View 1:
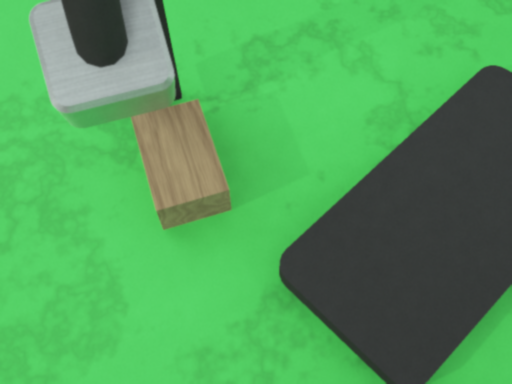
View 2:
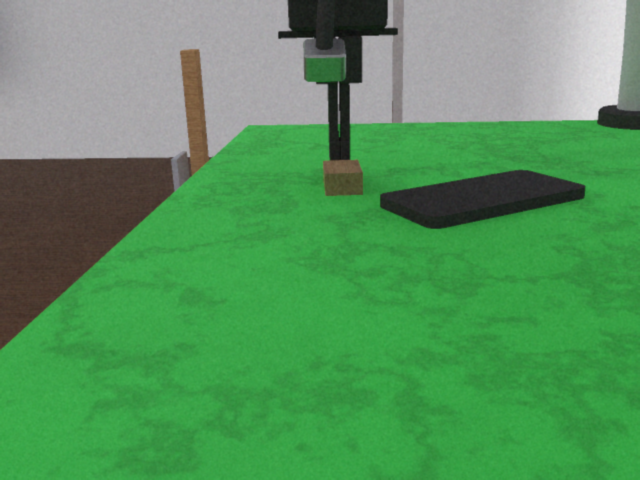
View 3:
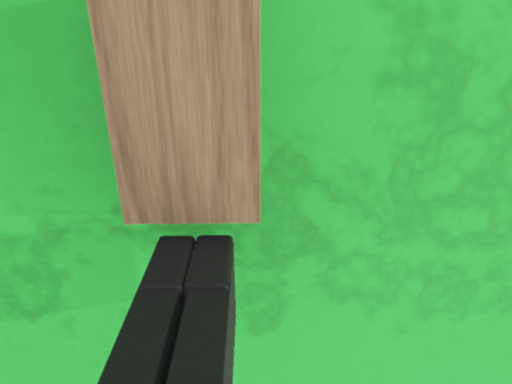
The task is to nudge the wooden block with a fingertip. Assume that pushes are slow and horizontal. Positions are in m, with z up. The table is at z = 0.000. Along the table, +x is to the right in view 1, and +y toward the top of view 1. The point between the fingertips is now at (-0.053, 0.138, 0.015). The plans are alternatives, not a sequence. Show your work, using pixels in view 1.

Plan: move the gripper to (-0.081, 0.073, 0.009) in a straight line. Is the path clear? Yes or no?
Path of the gripper's tip: (157, 83) to (84, 210)
Height above the table: 0.015 m to 0.009 m
After 0.007 m, a finger hits the wooden block at (158, 109).
Answer: No

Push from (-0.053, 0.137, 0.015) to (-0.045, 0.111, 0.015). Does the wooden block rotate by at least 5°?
Center of mass: (181, 163)
Path: (158, 86) to (171, 129)
The line of the push goes through the center of mass.
That leaves almost no lever to turn it.
Answer: No.

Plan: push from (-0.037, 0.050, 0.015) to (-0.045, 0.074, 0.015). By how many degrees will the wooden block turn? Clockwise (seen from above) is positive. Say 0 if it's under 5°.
Center of mass: (181, 163)
Path: (178, 252) to (164, 202)
Looking along the push, its line passes 0.012 m left of the center of mass.
Pushing on the left turns it clockwise.
Answer: 6
